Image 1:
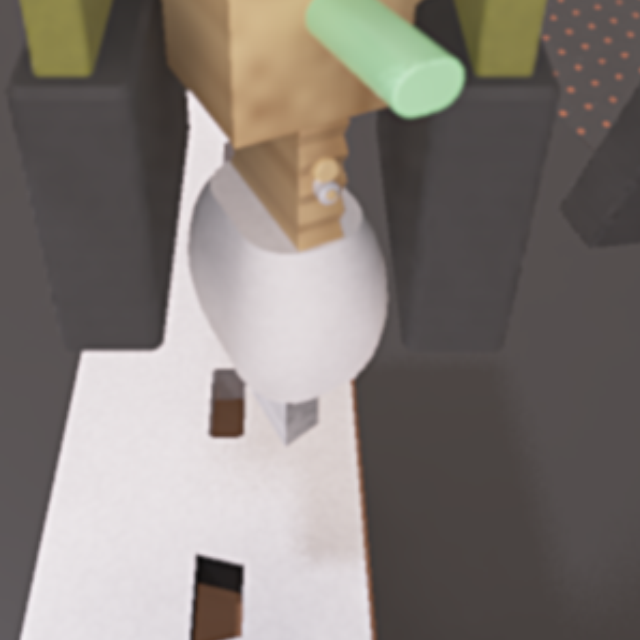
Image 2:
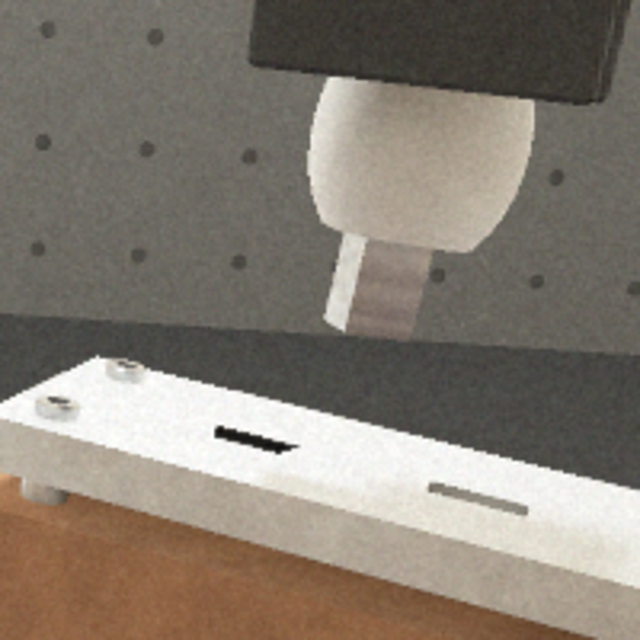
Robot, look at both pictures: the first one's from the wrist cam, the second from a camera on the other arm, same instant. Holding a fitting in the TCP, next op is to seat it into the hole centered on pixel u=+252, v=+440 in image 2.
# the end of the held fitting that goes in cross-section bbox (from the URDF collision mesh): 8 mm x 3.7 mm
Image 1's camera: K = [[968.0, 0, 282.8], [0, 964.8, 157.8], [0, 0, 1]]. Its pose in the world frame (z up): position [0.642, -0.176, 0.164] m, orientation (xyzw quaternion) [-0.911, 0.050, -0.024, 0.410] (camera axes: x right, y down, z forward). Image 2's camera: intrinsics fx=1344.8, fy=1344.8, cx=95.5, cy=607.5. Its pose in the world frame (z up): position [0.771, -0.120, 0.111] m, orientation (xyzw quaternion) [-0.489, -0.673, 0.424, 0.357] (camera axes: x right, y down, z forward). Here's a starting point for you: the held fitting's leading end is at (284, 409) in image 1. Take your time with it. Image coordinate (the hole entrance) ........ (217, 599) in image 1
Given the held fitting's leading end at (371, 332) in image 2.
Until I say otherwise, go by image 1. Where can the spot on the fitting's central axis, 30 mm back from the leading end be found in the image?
(284, 133)
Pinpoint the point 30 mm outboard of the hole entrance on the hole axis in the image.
(201, 377)
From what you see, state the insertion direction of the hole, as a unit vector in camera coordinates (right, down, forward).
[0.00, 0.81, 0.59]
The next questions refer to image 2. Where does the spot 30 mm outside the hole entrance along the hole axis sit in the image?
(317, 126)
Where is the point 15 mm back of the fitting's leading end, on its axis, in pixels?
(414, 159)
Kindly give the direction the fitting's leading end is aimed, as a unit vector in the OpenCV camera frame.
[-0.16, 0.90, 0.41]
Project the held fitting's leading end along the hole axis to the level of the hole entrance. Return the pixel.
(335, 481)
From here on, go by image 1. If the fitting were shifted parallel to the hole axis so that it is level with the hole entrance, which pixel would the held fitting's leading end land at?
(283, 503)
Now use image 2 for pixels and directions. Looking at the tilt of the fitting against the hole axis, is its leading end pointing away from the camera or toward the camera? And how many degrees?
0°
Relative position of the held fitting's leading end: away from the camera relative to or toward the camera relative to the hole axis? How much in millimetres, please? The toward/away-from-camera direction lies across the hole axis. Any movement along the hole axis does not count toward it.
toward, 7.7 mm
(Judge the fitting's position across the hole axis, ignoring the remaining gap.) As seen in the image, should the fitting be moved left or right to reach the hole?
Left
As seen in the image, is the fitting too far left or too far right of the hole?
Too far right
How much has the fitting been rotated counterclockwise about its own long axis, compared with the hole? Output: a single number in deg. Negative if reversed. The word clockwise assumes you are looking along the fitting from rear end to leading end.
26
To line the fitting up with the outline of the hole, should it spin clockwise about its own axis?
yes
